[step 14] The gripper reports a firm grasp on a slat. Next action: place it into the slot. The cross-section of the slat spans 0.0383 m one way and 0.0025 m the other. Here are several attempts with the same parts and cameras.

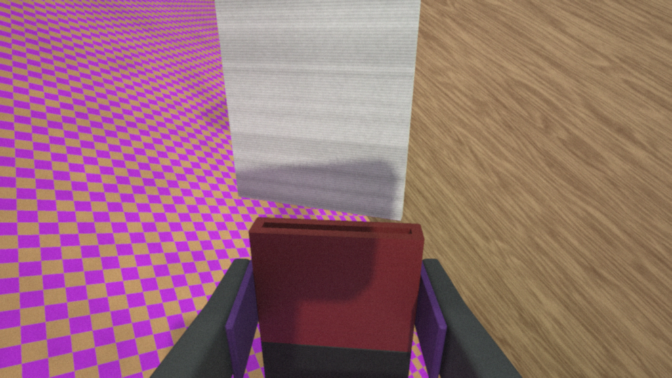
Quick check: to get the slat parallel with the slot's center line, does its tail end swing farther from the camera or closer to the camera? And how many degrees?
0°

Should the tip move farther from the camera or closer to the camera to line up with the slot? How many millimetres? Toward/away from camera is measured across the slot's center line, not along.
farther, 8.5 mm

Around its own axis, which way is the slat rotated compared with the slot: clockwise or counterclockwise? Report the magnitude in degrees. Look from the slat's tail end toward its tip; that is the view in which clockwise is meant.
clockwise, 13°

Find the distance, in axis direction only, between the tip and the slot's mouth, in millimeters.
10.6 mm

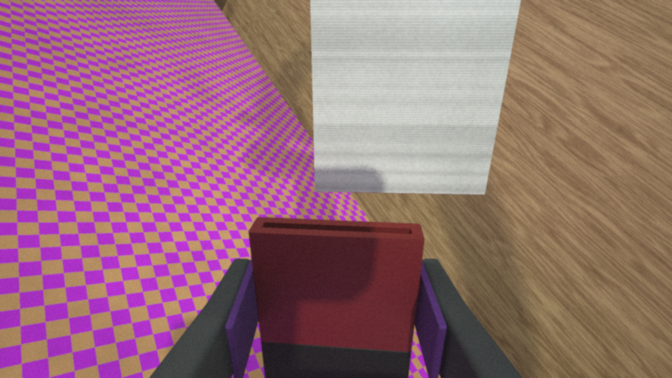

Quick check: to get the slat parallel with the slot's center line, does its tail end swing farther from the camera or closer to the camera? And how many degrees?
0°

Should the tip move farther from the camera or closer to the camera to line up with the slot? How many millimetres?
farther, 4.0 mm

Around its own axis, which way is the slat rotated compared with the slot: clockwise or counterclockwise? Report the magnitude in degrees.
counterclockwise, 2°

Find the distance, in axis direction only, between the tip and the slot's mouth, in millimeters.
12.7 mm

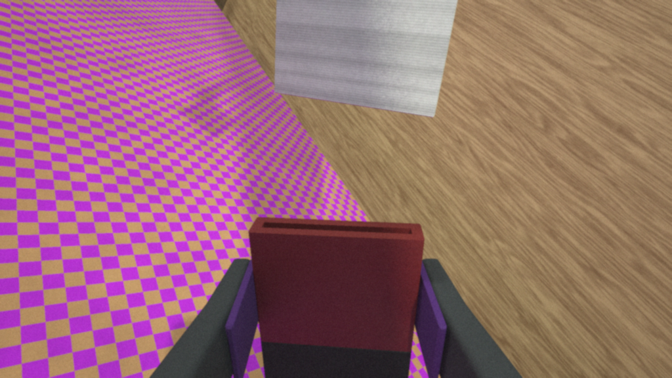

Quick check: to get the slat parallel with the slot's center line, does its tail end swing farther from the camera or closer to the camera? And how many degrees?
closer, 1°

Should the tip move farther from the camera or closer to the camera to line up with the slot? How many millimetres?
closer, 2.6 mm

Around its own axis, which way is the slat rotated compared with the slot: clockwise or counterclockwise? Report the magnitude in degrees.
clockwise, 17°

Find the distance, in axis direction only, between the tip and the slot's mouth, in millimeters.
31.3 mm

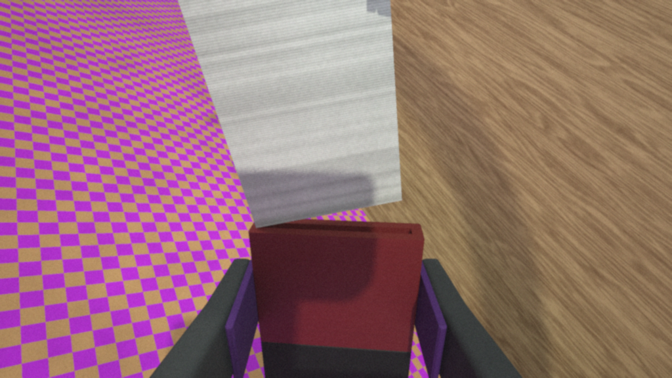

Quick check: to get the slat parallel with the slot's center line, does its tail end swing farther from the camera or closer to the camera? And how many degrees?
farther, 9°

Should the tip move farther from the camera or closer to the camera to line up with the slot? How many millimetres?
closer, 2.5 mm

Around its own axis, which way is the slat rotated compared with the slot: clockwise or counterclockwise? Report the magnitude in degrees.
counterclockwise, 11°

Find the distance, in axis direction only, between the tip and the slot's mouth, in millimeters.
3.4 mm

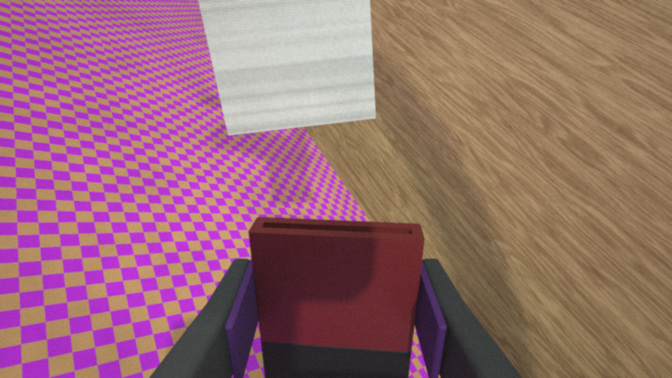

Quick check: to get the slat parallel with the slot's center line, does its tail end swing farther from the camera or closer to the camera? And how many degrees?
0°

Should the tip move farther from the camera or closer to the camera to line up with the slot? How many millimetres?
closer, 11.9 mm

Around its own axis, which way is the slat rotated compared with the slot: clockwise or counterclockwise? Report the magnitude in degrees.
counterclockwise, 10°

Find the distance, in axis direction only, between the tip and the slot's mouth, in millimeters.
23.9 mm

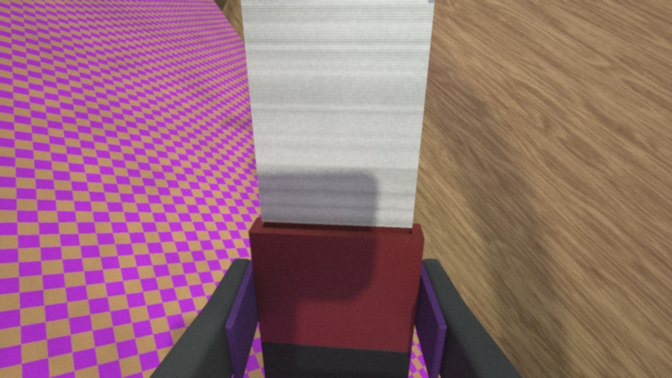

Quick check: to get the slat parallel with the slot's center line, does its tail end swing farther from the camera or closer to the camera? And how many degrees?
0°

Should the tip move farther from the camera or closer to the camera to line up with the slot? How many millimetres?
0.0 mm

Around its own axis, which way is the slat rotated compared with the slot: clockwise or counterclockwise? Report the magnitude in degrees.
0°

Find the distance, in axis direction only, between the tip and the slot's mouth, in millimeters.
1.5 mm

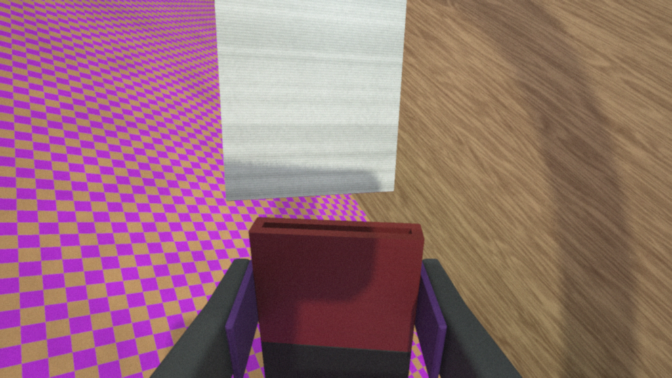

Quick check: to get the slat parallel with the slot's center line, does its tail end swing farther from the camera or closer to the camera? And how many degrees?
closer, 9°

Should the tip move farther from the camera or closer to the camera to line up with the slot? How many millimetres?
farther, 6.9 mm

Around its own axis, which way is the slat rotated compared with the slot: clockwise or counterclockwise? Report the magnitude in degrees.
counterclockwise, 22°

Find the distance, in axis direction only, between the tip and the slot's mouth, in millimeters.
12.6 mm
